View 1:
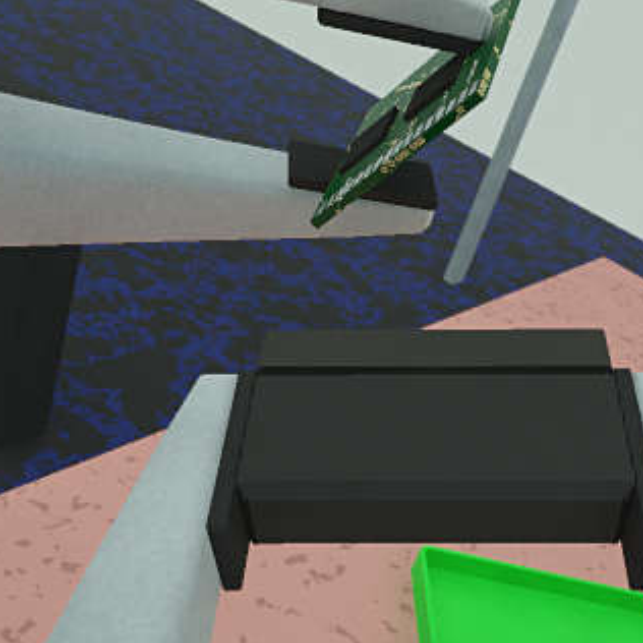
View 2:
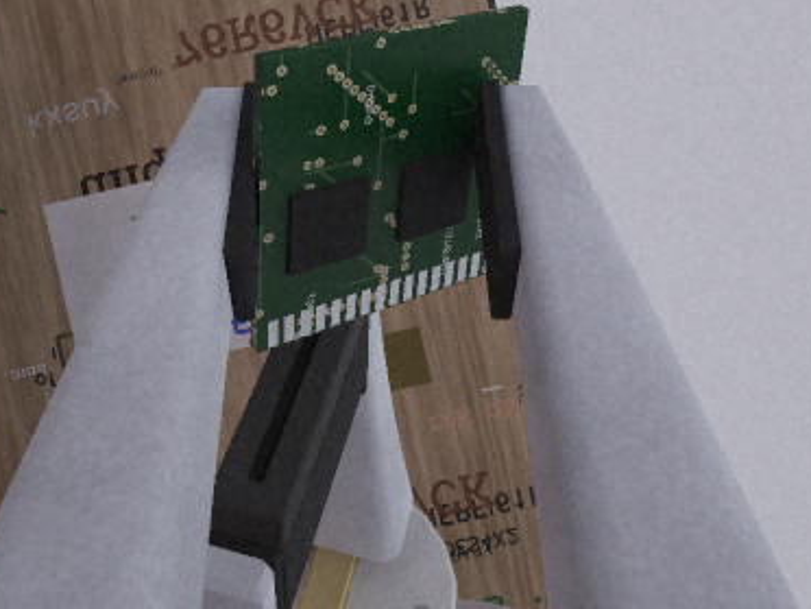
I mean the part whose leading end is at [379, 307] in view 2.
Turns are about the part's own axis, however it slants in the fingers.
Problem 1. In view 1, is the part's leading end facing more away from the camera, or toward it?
Toward
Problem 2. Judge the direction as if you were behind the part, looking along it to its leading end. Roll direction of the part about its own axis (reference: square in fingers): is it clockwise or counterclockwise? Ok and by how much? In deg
32° counterclockwise
